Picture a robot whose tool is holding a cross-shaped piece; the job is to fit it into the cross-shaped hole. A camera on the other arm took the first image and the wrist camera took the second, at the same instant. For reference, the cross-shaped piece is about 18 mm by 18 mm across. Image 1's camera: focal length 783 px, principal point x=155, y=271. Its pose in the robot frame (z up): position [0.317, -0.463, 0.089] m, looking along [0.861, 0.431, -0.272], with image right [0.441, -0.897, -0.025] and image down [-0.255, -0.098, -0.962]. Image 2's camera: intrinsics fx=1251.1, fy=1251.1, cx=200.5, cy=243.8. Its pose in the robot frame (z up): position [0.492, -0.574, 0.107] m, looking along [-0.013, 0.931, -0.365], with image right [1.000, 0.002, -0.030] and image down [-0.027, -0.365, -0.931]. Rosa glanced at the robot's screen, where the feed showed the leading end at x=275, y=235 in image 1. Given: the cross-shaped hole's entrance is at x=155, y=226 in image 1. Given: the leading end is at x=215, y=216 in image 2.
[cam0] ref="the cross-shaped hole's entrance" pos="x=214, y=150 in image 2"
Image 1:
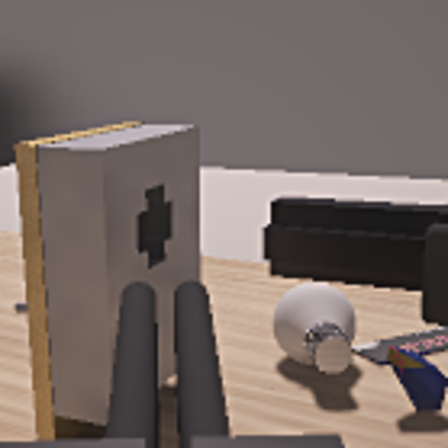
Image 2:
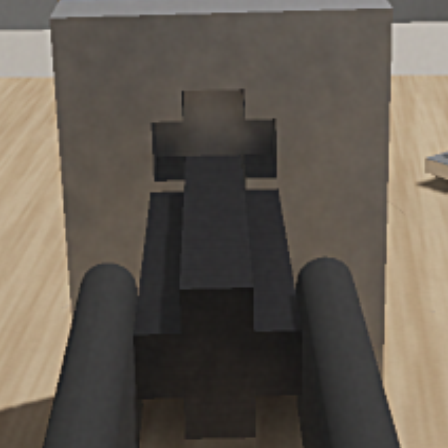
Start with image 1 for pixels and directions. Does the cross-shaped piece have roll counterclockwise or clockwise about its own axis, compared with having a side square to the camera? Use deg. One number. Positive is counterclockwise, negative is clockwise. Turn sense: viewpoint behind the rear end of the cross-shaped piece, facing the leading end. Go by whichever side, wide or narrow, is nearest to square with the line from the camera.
14
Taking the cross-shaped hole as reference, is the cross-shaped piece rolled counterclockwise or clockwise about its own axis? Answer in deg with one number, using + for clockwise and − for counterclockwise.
0
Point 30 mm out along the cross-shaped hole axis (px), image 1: x=268, y=235
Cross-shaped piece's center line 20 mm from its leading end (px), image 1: x=360, y=242
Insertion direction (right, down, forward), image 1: [-0.90, -0.10, 0.43]
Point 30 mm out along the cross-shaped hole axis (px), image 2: x=216, y=212
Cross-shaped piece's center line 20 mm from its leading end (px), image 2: x=216, y=270
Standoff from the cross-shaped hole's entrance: 32 mm
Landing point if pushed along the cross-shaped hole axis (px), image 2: x=213, y=150
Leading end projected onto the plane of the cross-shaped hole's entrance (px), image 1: x=155, y=226
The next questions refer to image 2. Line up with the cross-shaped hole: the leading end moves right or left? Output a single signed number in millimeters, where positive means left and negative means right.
0
